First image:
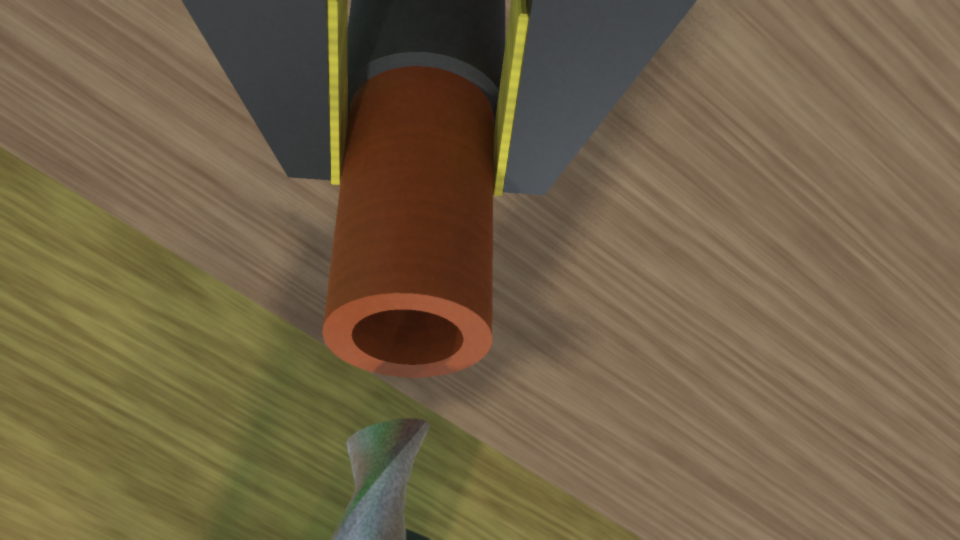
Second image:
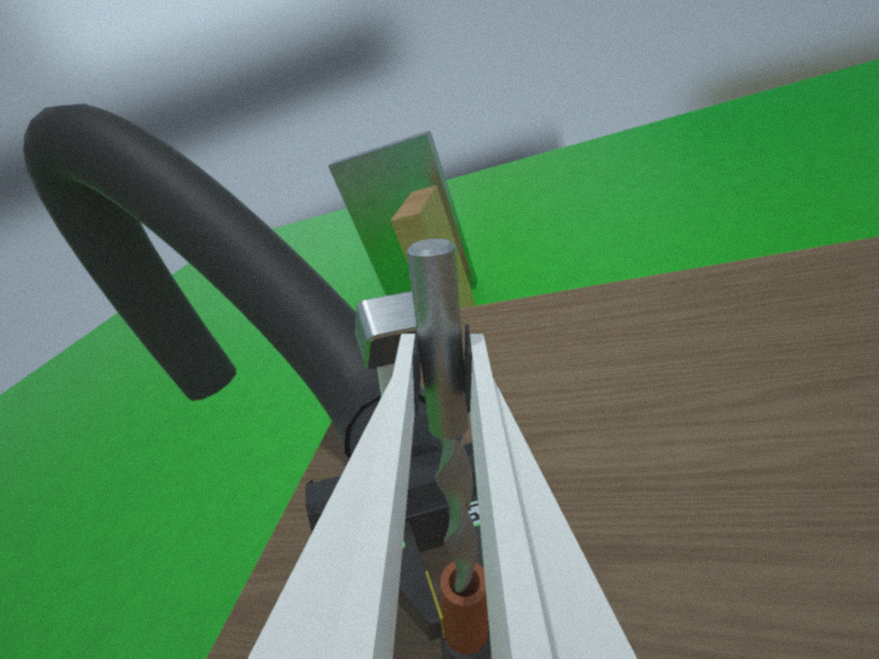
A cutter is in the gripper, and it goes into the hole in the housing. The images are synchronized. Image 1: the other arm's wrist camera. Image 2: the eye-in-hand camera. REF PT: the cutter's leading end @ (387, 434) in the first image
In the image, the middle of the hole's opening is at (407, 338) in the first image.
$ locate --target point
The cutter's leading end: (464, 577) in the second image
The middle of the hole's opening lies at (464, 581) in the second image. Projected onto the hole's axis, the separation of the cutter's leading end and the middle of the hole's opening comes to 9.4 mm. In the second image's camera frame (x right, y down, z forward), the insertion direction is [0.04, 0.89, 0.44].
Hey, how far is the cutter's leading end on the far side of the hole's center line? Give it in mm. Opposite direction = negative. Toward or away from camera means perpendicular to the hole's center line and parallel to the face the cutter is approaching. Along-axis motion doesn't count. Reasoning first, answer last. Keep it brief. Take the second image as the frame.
The second image: leading end at (464, 577), hole at (464, 581)
The first image: leading end at (387, 434), hole at (407, 338)
Let g be the gap along the axis, d the offset away from the second image's camera, and s the offset to the right in the second image
s ≈ 0.0 mm
In the second image it looks 1.2 mm out along the axis: 0.55 g + 0.84 d = 1.2
In the first image it looks 10.4 mm out along the axis: 0.87 g - 0.47 d + 0.16 s = 10.4
Solving: g = 9.4 mm, d = -4.7 mm
Answer: -4.7
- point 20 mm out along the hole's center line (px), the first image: (396, 518)
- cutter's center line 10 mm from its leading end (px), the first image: (376, 526)
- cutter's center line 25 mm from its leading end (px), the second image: (459, 530)
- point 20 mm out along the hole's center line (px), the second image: (463, 546)
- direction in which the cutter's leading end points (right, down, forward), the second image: [0.09, 0.89, 0.44]
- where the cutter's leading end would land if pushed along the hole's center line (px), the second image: (464, 593)
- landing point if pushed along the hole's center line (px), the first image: (392, 357)
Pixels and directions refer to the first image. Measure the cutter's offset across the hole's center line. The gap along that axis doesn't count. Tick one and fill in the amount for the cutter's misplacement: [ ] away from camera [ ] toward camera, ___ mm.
Away from camera, 4.5 mm
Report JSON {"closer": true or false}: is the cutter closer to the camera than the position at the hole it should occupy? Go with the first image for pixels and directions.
{"closer": false}
